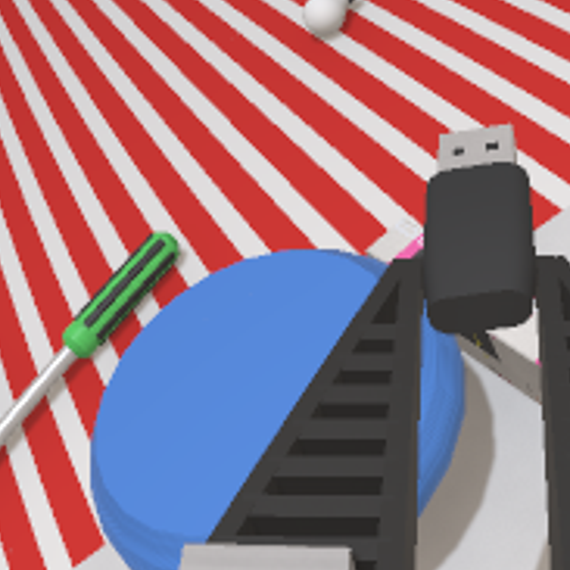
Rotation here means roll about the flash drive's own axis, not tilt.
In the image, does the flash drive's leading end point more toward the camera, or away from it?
Away

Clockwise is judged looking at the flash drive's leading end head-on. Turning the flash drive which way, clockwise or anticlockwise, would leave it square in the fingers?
Anticlockwise

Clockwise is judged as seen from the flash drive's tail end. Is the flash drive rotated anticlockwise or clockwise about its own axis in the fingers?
Anticlockwise

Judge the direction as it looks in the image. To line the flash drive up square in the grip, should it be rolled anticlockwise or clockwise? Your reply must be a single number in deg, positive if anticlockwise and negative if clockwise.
-10
